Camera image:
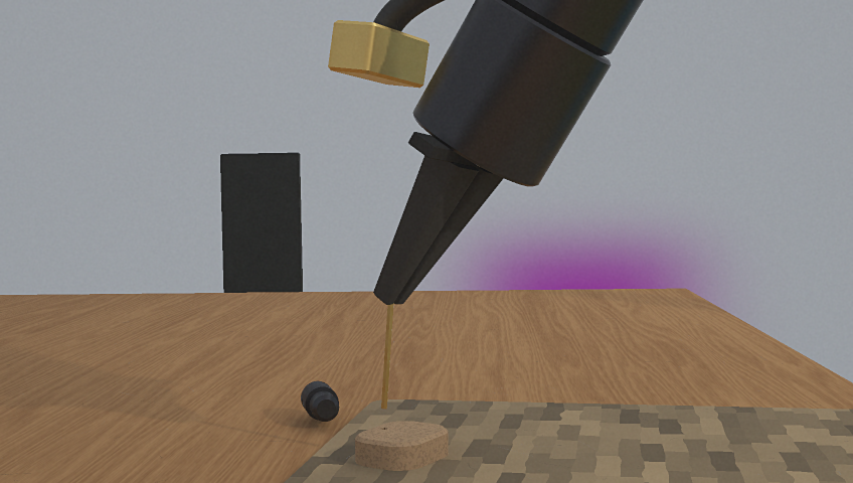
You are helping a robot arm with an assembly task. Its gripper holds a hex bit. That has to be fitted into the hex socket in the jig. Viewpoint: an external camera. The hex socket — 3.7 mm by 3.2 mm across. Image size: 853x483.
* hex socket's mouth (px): (384, 428)
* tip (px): (384, 408)
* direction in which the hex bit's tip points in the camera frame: [-0.07, 0.99, 0.09]
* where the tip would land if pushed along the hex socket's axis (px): (384, 427)
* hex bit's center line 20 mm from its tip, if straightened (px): (383, 366)
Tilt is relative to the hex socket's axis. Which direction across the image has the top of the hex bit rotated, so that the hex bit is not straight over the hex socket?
Right
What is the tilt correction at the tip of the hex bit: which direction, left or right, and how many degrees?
Right, 5°
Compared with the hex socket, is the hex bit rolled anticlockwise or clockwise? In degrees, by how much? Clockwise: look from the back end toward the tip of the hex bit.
Unclear from this view: probably between 48 degrees clockwise and 22 degrees anticlockwise. I'd look again from closer, or from another side.
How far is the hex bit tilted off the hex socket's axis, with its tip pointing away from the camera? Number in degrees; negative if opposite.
2
